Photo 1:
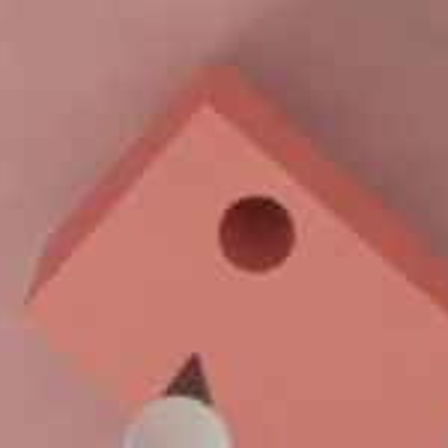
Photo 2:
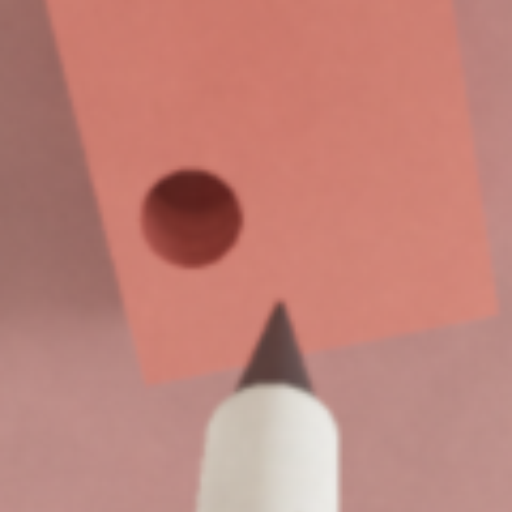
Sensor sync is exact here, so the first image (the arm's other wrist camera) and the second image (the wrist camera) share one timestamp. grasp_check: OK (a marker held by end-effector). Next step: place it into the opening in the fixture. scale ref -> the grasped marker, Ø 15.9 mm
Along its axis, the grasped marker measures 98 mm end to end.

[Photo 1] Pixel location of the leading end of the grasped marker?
(194, 357)

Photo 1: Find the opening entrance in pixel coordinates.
(256, 234)

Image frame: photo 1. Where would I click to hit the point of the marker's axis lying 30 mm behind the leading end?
(180, 435)

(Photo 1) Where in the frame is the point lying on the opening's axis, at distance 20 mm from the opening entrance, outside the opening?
(258, 280)

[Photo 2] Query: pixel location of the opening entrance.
(191, 219)

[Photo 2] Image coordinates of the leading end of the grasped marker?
(280, 305)

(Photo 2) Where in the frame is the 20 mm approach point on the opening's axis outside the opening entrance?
(188, 259)

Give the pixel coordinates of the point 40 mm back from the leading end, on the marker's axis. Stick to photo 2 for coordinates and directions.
(270, 460)

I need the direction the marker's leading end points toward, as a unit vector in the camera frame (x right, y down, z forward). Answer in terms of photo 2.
[0.06, -0.57, 0.82]

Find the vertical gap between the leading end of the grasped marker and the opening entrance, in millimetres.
35 mm

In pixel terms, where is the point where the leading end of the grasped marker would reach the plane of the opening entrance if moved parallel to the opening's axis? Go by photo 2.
(273, 229)

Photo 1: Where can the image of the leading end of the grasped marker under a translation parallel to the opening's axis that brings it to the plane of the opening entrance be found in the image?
(201, 265)

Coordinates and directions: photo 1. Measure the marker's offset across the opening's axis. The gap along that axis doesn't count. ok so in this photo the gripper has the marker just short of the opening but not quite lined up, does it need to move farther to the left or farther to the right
farther to the right

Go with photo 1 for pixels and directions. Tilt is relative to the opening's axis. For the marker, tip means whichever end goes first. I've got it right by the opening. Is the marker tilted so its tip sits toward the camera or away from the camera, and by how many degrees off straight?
Tip away from the camera, 8°

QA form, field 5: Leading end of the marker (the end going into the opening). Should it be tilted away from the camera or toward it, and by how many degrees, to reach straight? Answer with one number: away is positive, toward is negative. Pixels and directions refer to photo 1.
-8°

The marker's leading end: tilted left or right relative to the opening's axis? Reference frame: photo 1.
Right

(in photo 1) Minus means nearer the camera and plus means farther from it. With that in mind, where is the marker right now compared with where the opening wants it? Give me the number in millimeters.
+7 mm

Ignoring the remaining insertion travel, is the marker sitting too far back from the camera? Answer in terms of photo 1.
Yes.
